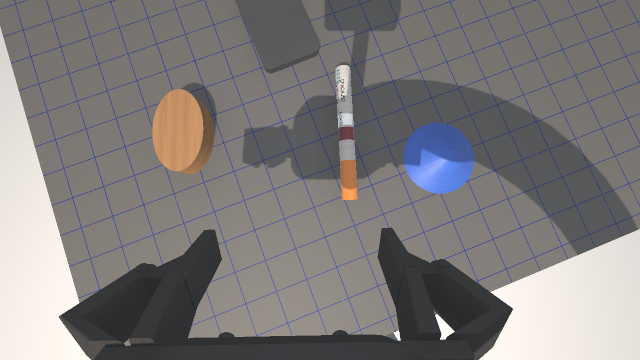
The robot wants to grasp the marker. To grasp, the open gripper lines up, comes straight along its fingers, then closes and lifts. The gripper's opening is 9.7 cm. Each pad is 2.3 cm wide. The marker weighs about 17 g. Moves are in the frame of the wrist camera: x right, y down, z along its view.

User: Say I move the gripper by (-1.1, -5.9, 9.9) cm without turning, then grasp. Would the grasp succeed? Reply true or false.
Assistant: false

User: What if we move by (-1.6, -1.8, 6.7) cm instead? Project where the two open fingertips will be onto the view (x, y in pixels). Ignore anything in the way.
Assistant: (234, 203) and (342, 202)

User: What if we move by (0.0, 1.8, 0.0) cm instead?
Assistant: (218, 275) and (379, 273)

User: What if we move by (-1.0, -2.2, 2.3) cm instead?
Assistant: (219, 205) and (357, 203)

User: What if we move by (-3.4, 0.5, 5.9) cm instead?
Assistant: (210, 231) and (323, 230)
